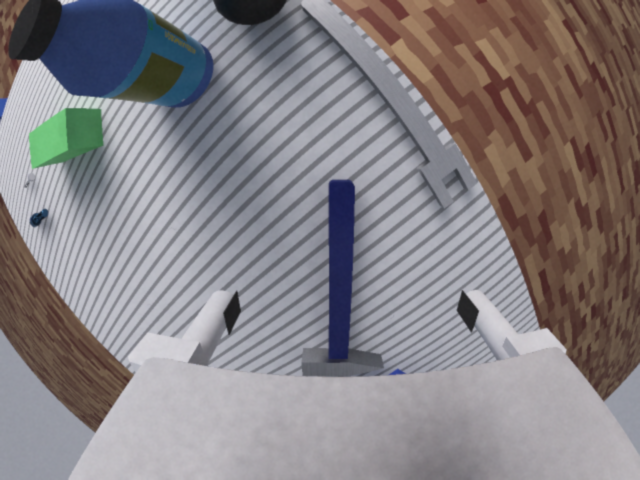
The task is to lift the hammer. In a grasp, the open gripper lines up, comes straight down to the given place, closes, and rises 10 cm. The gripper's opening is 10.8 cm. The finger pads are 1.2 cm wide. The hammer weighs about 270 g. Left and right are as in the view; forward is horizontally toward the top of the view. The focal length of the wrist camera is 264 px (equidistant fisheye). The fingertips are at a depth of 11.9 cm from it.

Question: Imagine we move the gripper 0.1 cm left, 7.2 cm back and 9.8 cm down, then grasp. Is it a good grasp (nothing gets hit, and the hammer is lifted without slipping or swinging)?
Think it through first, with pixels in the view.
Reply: Open fingertips: [280, 308] and [397, 309]
Their height above the table: 0.6 cm
Way in: clear.
The fingers overlap it by 1.0 cm from their tips.
Width at the pads: 1.8 cm
Once gripped, the pads press on it head-on.
Weight: about 270 g
Center of mass: [335, 354], 5.4 cm horizontally from the middle of where it's gripped
The pads can hold that.
Answer: Yes

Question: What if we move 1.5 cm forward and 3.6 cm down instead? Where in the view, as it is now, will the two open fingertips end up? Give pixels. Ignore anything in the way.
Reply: [255, 244] and [439, 245]

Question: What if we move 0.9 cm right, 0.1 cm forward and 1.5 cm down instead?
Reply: [263, 285] and [461, 284]

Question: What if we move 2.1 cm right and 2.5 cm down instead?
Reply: [288, 278] and [471, 276]

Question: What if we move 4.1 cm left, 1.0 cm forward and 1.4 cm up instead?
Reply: [149, 292] and [388, 303]

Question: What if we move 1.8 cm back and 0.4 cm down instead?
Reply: [246, 324] and [447, 323]

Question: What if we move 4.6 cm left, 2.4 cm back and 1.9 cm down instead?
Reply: [186, 311] and [362, 320]

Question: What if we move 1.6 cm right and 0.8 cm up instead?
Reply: [268, 312] and [491, 306]

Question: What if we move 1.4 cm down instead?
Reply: [247, 286] and [448, 286]
